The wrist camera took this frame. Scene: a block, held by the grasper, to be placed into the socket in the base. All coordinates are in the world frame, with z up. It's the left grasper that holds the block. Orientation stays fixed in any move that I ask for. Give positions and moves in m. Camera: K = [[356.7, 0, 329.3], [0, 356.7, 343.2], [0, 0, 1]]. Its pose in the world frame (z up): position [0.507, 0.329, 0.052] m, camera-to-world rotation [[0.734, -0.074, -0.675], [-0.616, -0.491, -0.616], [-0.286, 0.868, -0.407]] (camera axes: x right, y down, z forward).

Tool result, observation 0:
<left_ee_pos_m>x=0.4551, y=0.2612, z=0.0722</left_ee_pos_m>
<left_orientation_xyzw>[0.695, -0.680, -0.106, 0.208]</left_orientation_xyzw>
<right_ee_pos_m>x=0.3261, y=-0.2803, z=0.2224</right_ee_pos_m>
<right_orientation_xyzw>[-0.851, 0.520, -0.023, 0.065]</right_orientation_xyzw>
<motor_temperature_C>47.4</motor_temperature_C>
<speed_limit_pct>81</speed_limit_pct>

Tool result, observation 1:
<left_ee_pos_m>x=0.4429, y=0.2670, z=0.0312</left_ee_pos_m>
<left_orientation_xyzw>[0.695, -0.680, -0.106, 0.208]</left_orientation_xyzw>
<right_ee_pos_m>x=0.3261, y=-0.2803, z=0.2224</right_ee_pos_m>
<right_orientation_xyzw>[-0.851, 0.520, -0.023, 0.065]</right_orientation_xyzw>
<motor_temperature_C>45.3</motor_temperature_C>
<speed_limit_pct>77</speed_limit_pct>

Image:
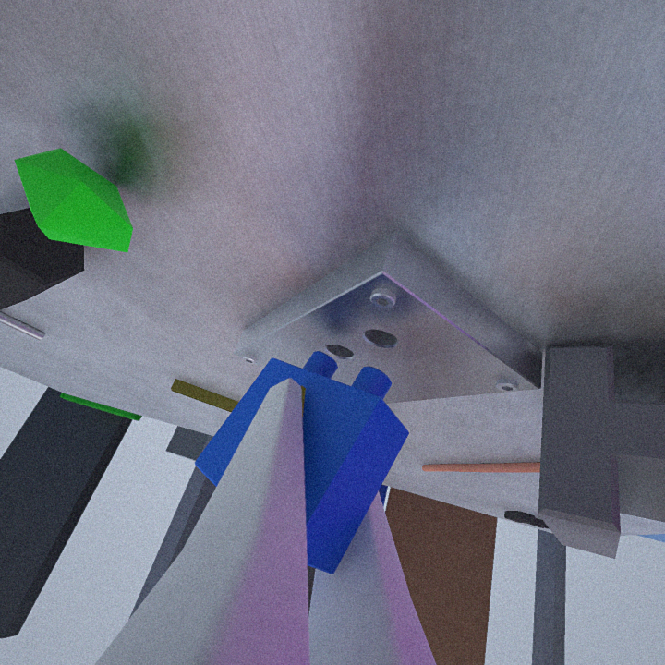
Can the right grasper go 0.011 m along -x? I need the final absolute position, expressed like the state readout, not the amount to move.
x=0.3151, y=-0.2803, z=0.2224
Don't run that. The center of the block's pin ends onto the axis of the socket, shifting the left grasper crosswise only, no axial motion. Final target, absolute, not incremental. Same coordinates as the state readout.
x=0.4415, y=0.2648, z=0.0312
